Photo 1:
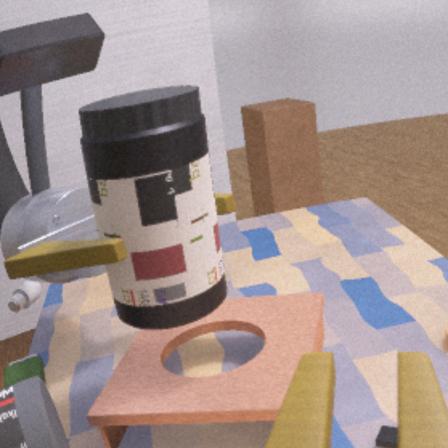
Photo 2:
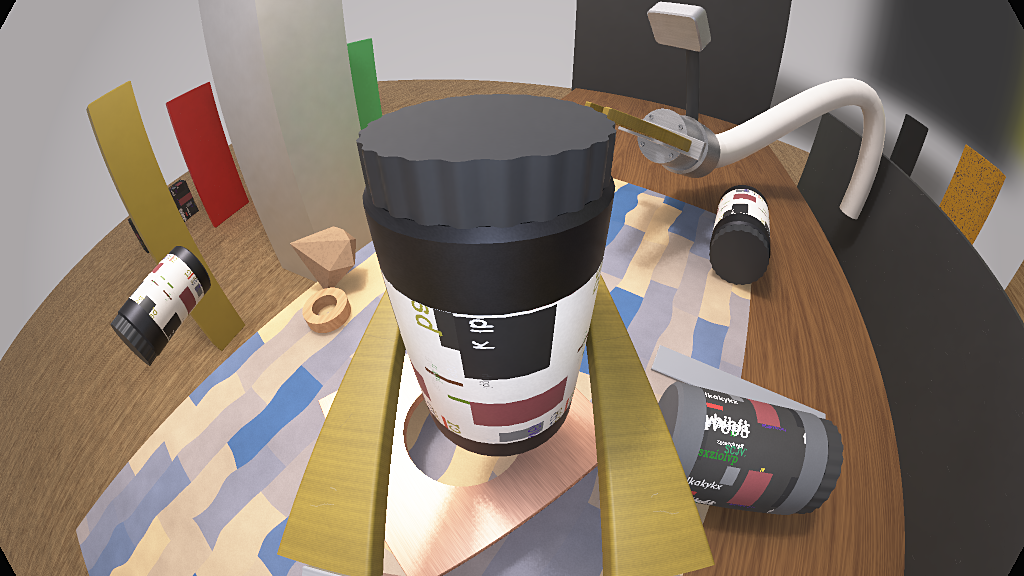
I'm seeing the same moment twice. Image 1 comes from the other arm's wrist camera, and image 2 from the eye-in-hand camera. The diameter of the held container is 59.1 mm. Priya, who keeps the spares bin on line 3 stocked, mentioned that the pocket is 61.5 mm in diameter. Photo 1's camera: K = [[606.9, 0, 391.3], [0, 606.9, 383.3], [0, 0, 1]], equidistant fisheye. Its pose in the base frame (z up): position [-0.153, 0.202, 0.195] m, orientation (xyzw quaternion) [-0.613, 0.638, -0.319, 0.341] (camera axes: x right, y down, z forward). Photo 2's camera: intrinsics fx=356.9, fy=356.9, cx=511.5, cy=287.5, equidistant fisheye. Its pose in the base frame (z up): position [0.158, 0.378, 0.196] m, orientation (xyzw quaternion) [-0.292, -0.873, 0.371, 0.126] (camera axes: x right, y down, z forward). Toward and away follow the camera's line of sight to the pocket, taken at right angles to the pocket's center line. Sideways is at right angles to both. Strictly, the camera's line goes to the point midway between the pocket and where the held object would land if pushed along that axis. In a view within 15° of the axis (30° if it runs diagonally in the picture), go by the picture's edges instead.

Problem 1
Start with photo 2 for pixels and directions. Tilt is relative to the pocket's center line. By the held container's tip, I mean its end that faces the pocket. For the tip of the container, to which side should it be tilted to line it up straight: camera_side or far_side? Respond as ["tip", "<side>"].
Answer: ["tip", "far_side"]
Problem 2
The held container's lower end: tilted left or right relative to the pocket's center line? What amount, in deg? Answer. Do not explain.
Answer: 0°
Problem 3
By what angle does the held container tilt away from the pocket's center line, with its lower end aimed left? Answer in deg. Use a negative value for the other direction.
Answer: 0
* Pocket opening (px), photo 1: x=212, y=346
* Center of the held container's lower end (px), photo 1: x=172, y=303
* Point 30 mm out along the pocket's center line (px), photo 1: x=202, y=299
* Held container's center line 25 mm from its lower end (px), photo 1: x=163, y=258
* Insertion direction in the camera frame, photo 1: [0.04, 0.82, 0.56]
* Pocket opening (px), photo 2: x=462, y=428
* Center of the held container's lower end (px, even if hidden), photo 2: x=499, y=392
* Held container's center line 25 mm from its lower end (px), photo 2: x=497, y=355
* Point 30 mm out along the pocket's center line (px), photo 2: x=455, y=400
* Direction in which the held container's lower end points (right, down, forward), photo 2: [0.01, 0.75, 0.66]
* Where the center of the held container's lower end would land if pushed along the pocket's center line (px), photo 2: x=501, y=427
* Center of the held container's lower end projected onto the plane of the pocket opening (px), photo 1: x=187, y=362
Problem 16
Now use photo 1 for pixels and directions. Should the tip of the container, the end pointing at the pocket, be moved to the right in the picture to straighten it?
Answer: Yes
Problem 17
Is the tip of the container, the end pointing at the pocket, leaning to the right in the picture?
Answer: No
